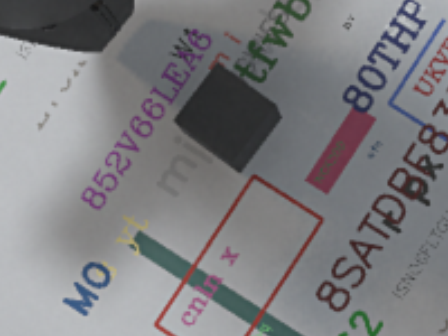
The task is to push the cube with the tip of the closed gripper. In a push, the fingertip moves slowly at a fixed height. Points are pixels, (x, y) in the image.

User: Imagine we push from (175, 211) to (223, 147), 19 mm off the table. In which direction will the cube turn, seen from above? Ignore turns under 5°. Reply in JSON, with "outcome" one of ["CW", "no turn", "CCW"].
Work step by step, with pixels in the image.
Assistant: In the image, it goes mostly up.
The center of mass is at (228, 119). Projected to the push's height, it's at (226, 115).
The push's line passes right of the center of mass.
Pushing up, right of the center of mass, turns it counterclockwise.
Answer: {"outcome": "CCW"}
